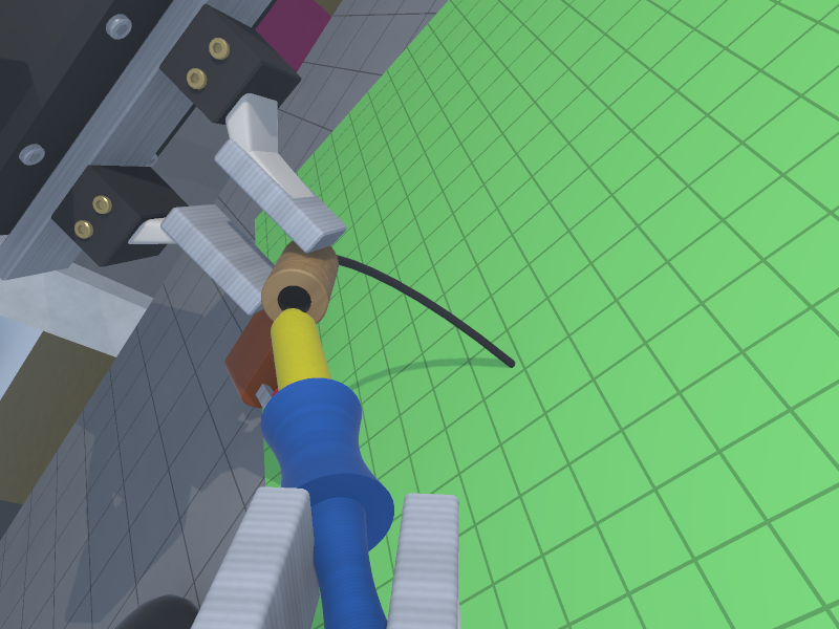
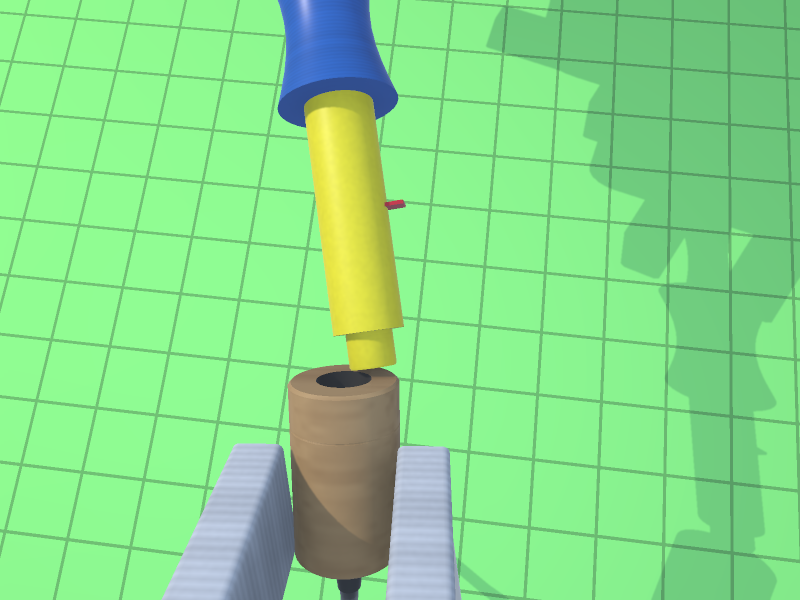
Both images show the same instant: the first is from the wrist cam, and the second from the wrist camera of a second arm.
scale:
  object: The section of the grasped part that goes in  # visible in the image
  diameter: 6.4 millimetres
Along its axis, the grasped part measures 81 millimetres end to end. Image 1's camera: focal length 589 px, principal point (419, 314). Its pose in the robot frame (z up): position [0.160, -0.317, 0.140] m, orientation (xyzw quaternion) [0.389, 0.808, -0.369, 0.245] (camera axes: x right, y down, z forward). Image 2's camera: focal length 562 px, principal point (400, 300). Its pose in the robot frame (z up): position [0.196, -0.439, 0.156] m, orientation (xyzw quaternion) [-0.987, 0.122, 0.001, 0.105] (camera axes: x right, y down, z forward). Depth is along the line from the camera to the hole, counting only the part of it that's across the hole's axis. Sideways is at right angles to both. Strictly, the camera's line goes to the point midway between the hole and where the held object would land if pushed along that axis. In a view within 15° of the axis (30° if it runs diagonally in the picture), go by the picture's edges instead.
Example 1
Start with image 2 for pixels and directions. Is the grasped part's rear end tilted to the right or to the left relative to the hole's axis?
left
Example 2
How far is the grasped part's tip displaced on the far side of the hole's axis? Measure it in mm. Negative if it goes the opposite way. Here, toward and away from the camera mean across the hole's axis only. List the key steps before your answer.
Image 2: tip at (373, 367), hole at (343, 379)
Image 1: tip at (291, 320), hole at (294, 301)
Let g be the gap along the axis, d the offset away from image 2's camera, and s the offset to the right in image 2
s ≈ 4.0 mm
In image 2 it looks 1.4 mm out along the axis: 0.95 g + 0.3 d - 0.01 s = 1.4
In image 1 it looks 1.1 mm across the axis (right is positive): 0.98 d - 0.19 s = 1.1
Solving: g = 0.9 mm, d = 1.9 mm
Answer: 1.9
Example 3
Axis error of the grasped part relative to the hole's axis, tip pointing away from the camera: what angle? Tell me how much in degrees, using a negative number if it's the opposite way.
-14
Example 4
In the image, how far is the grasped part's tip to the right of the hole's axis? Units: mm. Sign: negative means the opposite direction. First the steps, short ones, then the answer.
Tip at (373, 367), hole at (343, 379)
Gap along the axis ≈ 0.9 mm
Pushed straight in, it lands at (373, 373)
Its miss has a component of 29.8 px to the right
Scale that way ≈ 7.53 px/mm
Offset = 29.8 / 7.53 = 4.0 mm
Answer: 4.0
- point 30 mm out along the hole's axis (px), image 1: (265, 370)
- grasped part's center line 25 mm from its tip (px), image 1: (304, 382)
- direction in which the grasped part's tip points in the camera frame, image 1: [-0.28, -0.45, 0.85]
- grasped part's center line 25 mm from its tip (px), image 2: (349, 186)
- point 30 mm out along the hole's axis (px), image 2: (337, 143)
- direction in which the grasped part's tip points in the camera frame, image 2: [0.14, 0.99, -0.06]
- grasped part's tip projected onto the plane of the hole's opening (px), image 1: (292, 319)
